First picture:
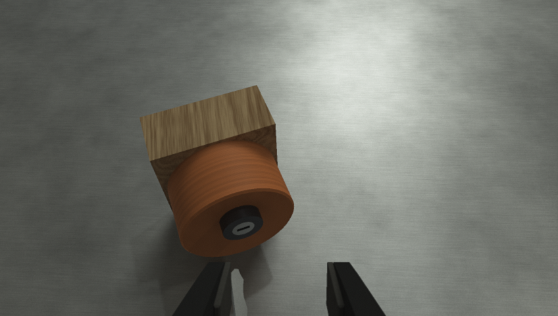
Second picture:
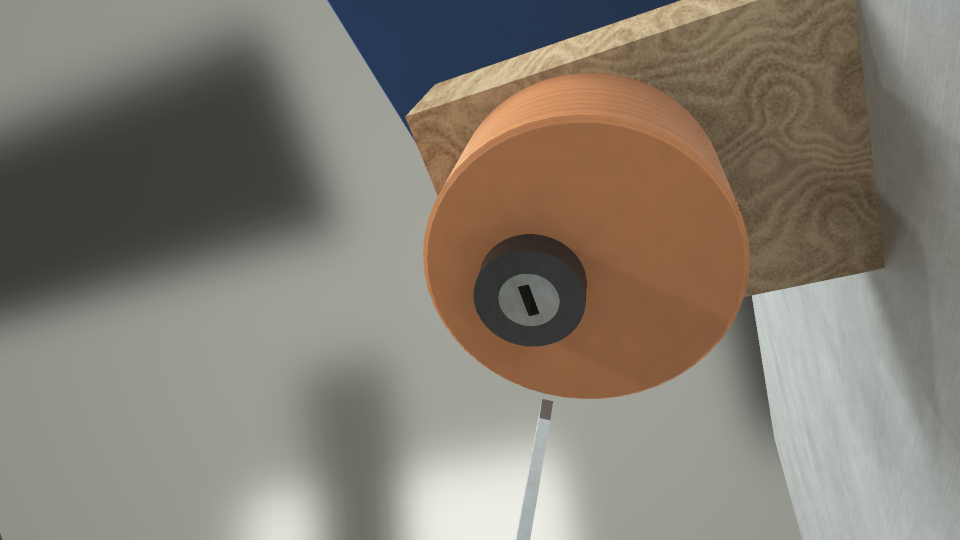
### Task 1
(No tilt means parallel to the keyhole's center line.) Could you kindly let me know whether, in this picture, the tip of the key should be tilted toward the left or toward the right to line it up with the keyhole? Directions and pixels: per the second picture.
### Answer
The tip should be tilted toward the left.
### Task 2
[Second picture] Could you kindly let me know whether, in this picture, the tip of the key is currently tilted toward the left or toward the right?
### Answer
The tip is tilted toward the right.
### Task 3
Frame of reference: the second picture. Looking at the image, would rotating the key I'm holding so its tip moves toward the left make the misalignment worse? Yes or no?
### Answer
No
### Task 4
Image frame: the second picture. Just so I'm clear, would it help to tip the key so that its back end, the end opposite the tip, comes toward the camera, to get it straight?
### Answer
Yes
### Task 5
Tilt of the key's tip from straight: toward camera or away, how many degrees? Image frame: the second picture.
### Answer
Toward, 11°
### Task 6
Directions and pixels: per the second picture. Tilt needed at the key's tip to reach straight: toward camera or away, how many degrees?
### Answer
Away, 11°
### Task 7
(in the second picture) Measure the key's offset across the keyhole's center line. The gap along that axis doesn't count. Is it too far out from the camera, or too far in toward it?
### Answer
Too far out from the camera, 9.4 mm.
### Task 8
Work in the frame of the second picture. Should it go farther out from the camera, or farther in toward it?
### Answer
Farther in toward the camera, 9.4 mm.
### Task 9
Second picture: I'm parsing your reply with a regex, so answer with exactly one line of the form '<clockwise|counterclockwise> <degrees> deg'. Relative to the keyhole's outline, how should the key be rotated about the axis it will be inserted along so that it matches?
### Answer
counterclockwise 27 deg
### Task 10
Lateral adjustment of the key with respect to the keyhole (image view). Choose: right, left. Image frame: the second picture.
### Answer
Left
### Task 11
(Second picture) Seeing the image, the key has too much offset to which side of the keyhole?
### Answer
The right
